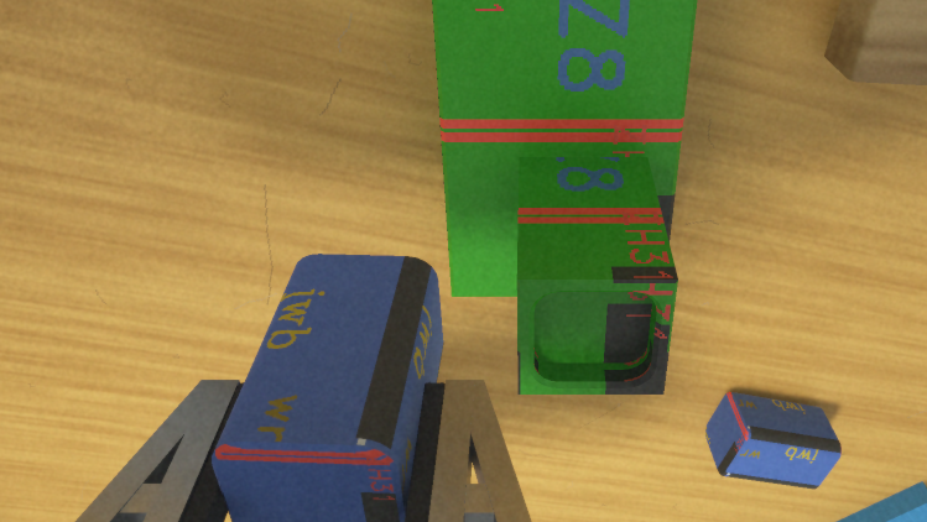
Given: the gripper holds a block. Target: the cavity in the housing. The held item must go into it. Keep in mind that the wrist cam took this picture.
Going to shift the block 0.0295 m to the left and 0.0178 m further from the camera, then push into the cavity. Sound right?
No. That move goes the wrong way. Swing the block's tail end 2° to the right, pivoting on its tip. Shift the block 0.0295 m to the right and 0.0178 m further from the camera. Then slide it straight in.
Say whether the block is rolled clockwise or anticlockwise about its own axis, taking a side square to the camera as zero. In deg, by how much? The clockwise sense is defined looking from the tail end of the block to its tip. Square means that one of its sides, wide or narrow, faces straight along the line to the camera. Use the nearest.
18° anticlockwise
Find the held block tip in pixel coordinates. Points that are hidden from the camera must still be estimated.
(371, 307)
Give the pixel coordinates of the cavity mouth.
(594, 341)
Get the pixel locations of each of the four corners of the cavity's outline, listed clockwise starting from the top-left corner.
(534, 294), (659, 294), (649, 385), (533, 385)
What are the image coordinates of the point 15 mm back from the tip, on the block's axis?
(342, 404)
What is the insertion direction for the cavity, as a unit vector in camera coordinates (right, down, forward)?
[0.00, -0.54, 0.84]
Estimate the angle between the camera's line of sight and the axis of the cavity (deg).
43
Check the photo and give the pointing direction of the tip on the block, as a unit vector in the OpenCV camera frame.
[0.04, -0.57, 0.82]
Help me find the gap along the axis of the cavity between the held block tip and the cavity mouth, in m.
0.0155
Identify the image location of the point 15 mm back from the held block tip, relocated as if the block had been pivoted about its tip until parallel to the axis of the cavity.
(348, 401)
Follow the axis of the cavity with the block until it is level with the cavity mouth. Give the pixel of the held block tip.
(390, 233)
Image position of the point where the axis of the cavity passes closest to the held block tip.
(602, 422)
